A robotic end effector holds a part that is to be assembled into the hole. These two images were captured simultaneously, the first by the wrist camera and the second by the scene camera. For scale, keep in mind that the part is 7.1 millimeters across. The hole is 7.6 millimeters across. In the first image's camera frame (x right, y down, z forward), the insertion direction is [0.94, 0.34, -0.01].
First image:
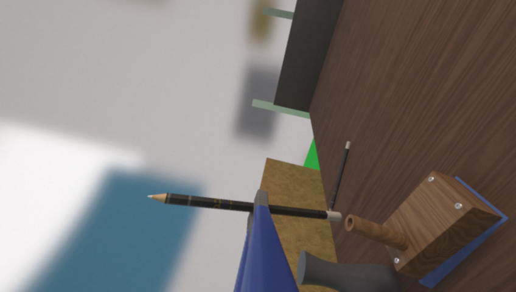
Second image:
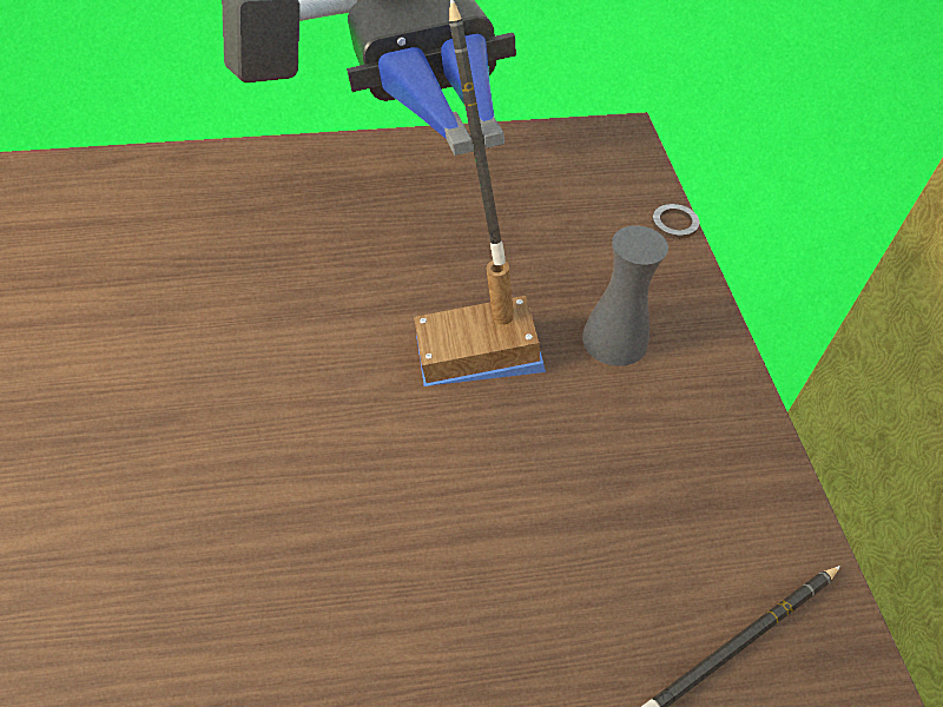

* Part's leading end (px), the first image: (339, 216)
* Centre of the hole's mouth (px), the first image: (349, 222)
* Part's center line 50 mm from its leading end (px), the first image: (286, 211)
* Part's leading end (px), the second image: (500, 263)
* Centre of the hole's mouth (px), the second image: (497, 267)
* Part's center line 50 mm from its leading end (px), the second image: (485, 183)
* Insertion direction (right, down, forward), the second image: [0.11, 0.60, 0.79]
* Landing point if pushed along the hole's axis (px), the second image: (500, 272)
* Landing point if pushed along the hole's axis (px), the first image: (347, 219)
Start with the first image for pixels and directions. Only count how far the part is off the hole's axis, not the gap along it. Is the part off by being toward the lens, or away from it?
Away from the lens, 4 mm.
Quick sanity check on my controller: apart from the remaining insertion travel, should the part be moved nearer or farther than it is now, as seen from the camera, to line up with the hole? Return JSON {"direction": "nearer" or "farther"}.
{"direction": "nearer"}
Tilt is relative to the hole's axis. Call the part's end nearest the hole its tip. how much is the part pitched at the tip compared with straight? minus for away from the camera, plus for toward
-17°
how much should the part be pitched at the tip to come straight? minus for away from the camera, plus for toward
+17°
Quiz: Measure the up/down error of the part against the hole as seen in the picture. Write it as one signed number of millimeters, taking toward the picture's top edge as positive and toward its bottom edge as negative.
+2 mm
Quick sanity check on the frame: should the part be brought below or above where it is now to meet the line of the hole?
Below
